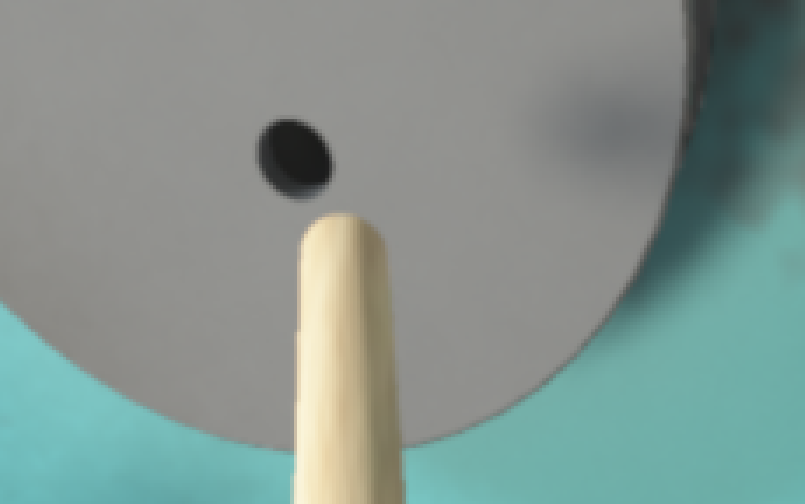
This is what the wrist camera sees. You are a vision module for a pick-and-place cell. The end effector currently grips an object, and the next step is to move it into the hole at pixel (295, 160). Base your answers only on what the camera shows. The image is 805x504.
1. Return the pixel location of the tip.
(345, 258)

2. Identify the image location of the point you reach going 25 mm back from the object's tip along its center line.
(350, 446)

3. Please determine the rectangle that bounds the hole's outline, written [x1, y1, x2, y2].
[256, 118, 333, 201]

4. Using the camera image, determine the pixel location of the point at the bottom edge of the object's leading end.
(350, 300)

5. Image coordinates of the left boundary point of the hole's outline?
(257, 158)

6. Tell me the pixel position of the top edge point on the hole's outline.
(289, 118)

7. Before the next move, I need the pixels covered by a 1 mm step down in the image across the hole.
14.1

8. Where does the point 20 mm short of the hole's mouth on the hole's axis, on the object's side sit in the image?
(209, 256)

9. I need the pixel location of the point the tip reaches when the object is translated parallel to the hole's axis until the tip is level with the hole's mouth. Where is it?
(436, 132)

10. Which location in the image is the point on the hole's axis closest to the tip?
(181, 287)

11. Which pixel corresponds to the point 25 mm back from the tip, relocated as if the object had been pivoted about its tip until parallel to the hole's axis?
(217, 435)

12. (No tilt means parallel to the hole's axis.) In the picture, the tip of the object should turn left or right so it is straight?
right

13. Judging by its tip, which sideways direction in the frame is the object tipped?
Left

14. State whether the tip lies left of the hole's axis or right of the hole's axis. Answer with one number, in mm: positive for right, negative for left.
11.1

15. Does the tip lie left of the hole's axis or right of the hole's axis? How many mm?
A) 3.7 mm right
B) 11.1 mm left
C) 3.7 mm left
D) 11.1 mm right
D

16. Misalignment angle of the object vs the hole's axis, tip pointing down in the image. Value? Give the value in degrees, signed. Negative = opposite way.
-1

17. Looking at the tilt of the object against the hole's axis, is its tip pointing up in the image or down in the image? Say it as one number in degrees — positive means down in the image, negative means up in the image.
-1

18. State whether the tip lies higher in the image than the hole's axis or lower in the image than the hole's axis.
Higher

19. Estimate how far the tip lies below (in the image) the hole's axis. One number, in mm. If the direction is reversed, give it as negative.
-2.4

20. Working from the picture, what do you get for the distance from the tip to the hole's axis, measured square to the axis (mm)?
11.3 mm
